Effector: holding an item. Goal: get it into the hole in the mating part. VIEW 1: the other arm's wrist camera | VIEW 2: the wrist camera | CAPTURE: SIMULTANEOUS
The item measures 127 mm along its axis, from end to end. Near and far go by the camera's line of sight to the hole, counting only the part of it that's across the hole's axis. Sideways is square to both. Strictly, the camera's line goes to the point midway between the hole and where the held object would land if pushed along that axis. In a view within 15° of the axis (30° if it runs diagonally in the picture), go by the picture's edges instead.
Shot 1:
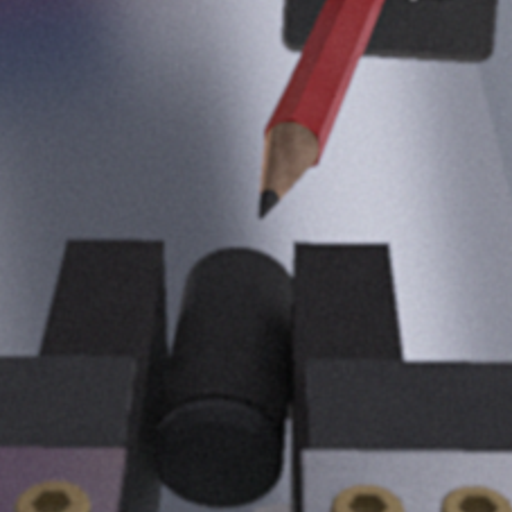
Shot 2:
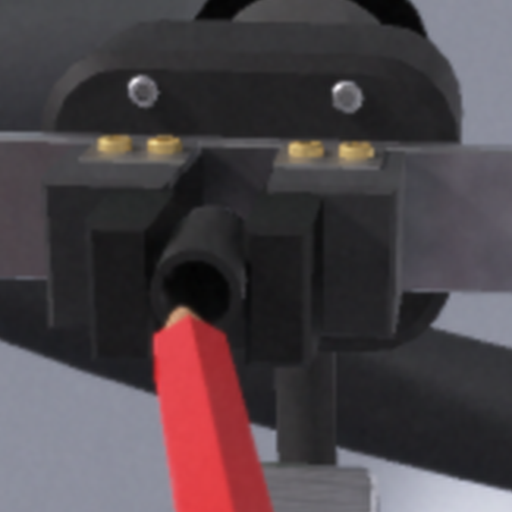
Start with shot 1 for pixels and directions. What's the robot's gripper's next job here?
Swing the item's back end 8.9° to the left, pivoting on its leading end. Move the item 1.3 mm to the left and 5.3 mm nearer to the camera. Then guide it straight in.

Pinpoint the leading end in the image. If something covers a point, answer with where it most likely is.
[261, 216]

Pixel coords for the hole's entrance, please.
[240, 295]

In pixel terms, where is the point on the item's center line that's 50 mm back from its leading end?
[329, 61]

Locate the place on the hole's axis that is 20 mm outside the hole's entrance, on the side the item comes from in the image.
[252, 205]

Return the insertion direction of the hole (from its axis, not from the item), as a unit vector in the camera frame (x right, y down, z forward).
[-0.05, 0.58, -0.82]

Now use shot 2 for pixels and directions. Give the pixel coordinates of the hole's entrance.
[195, 295]

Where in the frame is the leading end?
[180, 308]

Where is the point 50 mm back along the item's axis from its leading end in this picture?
[208, 443]

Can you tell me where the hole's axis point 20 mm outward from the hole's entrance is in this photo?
[181, 336]

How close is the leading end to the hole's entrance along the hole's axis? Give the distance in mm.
26.6 mm

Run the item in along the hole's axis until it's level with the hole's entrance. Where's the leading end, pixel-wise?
[199, 256]

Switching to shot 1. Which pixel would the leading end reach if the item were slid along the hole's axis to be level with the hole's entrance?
[246, 335]
